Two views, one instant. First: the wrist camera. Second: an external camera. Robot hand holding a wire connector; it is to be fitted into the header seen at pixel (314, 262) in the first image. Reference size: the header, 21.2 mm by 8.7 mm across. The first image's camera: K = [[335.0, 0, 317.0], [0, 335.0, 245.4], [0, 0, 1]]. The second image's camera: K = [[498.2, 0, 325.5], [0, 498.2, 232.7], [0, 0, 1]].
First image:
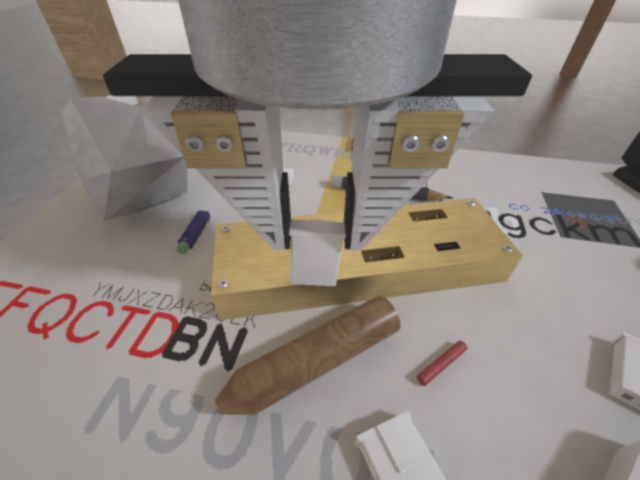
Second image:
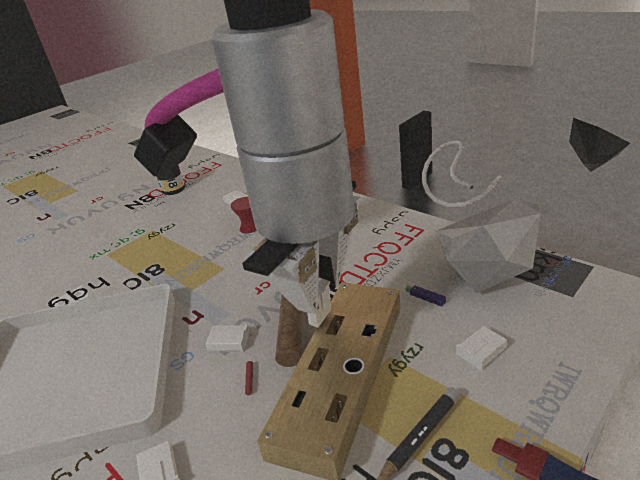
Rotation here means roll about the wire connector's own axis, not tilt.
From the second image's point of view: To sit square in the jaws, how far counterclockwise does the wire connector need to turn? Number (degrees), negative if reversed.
-0.2
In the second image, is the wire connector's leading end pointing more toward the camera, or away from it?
away
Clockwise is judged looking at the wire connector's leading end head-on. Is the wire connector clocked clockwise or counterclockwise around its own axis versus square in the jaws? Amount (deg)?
clockwise, 0.2°
